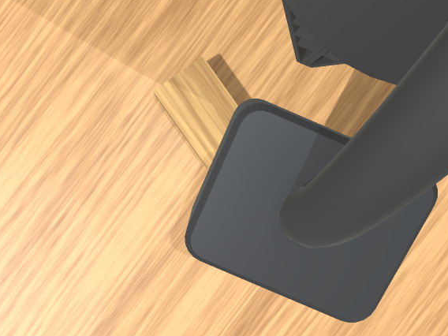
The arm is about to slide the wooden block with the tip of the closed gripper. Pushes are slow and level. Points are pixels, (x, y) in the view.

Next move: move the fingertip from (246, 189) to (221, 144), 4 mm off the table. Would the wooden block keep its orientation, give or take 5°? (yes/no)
yes
